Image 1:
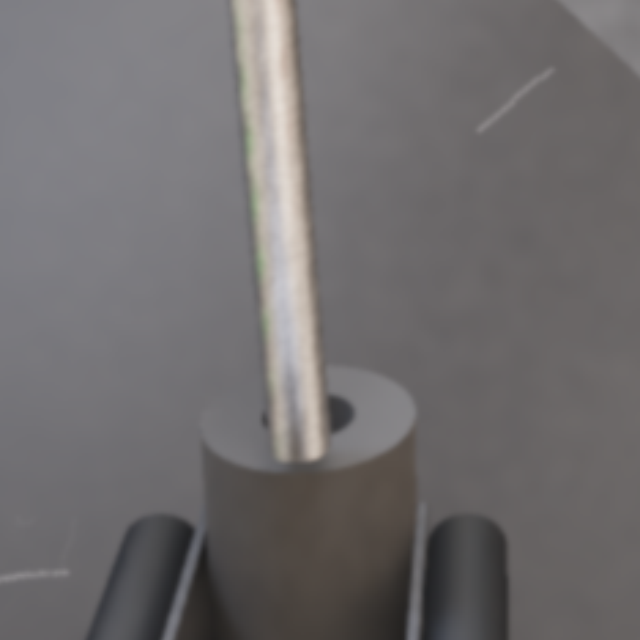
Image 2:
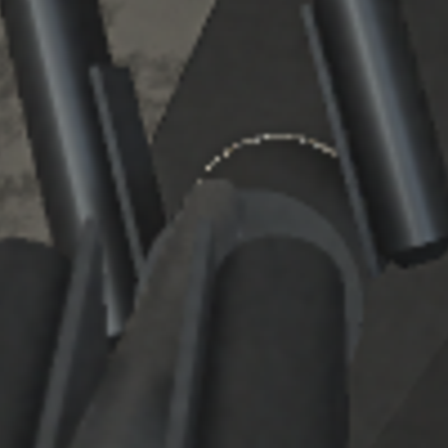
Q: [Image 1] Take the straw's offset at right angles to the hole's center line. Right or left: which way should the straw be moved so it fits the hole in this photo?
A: right
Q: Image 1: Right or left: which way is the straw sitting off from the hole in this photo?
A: left
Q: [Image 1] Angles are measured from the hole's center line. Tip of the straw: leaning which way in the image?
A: Right
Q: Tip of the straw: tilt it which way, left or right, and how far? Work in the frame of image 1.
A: 2° to the left
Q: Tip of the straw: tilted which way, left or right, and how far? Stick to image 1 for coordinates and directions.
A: 2° to the right
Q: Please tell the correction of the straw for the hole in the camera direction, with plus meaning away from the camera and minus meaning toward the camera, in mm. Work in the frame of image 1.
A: +8.7 mm
